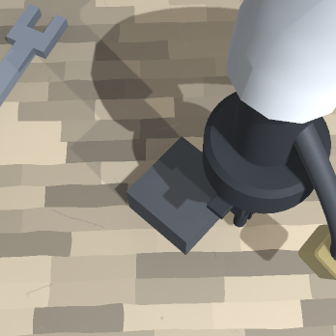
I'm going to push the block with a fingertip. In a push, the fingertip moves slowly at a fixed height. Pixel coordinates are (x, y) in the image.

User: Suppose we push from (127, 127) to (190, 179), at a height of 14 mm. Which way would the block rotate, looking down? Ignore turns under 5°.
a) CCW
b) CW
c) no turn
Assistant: b
